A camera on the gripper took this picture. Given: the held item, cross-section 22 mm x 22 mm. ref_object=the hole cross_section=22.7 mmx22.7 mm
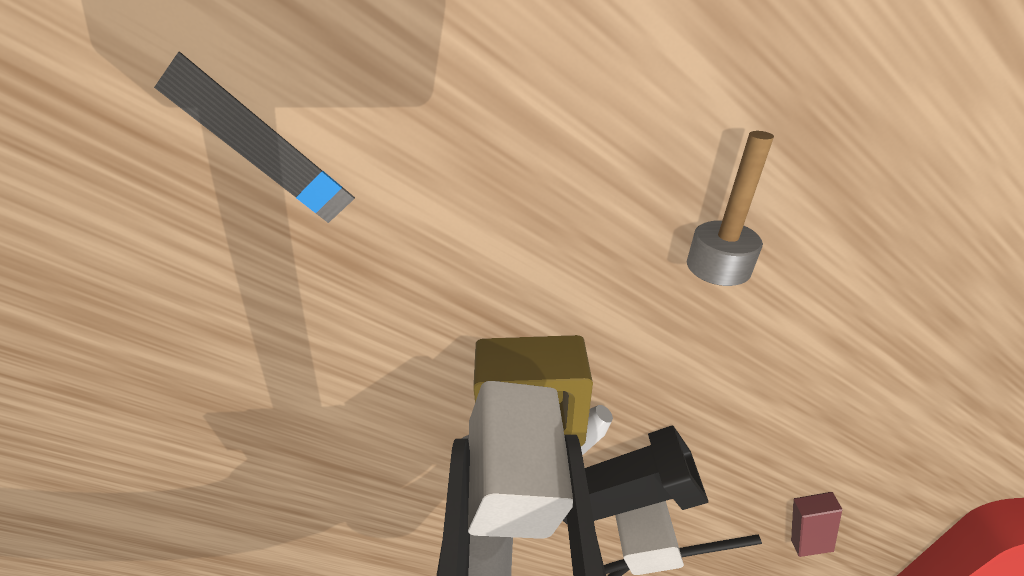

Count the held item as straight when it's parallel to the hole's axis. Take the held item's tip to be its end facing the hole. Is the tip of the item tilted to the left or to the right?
The tip is tilted to the left.
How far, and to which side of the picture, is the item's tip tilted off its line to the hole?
2° to the left
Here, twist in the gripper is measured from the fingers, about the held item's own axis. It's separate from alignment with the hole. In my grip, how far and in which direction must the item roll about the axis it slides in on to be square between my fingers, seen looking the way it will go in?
16° counterclockwise
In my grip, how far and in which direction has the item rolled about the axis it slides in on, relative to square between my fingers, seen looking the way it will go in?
16° clockwise
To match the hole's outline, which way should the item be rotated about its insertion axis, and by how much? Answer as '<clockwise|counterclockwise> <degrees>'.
counterclockwise 16
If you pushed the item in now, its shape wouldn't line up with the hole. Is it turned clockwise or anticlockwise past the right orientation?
It's turned clockwise past it.
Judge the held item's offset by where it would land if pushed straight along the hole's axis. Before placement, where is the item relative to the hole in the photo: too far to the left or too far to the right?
It's too far to the left.
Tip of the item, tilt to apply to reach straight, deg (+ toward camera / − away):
-2°
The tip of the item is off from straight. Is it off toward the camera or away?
toward
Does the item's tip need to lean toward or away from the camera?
It needs to lean away from the camera.
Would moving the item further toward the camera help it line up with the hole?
No
